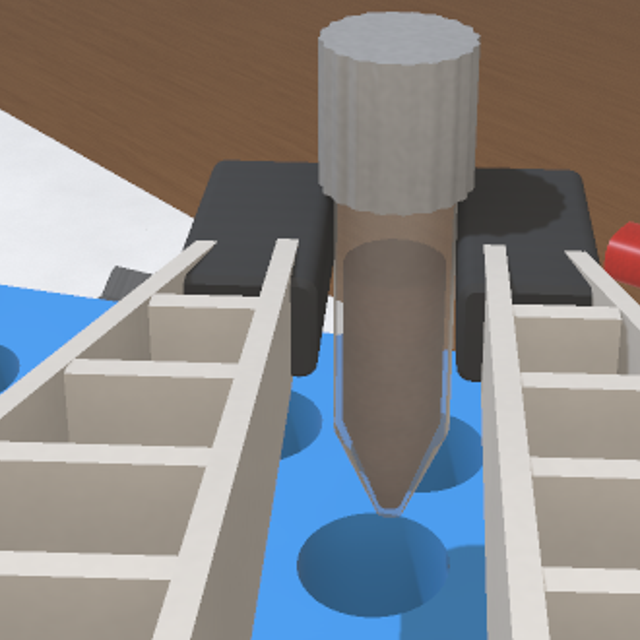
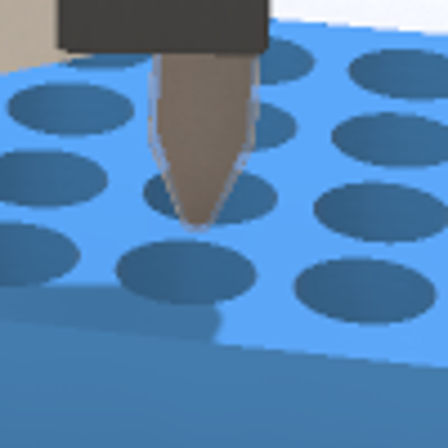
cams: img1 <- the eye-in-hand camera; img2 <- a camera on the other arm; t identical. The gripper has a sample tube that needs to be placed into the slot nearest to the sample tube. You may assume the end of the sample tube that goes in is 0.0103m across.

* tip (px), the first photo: (389, 508)
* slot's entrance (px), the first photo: (373, 562)
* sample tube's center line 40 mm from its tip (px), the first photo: (398, 100)
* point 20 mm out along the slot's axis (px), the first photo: (375, 376)
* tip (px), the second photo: (196, 227)
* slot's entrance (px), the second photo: (185, 271)
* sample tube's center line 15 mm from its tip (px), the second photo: (204, 85)
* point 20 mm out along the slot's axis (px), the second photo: (196, 84)
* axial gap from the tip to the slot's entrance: 6 mm
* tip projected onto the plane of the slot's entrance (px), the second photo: (193, 278)
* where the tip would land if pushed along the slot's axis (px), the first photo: (388, 558)
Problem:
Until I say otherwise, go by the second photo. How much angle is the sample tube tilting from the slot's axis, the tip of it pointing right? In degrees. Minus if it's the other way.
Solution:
0.0
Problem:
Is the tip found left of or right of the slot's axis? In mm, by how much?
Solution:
right, 1 mm
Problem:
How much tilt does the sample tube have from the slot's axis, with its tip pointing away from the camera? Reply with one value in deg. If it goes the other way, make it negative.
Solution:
0.1
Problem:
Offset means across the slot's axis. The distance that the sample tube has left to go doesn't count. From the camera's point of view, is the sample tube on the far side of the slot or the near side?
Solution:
The near side
